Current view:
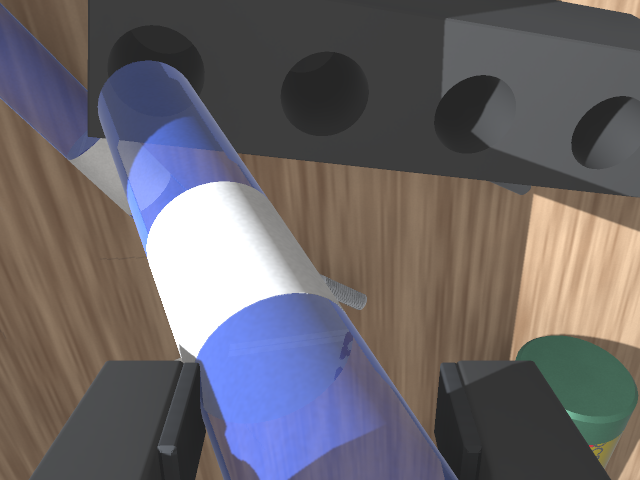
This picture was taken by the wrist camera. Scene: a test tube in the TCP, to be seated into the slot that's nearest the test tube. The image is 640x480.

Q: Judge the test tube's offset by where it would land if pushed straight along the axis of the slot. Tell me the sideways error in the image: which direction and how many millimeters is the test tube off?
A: Left, 0.9 mm
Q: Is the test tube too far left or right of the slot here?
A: left
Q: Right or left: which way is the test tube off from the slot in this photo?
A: It's off to the left.
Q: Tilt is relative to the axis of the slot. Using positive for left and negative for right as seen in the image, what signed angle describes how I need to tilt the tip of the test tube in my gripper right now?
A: -14°
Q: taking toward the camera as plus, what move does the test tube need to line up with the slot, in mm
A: -3.3 mm
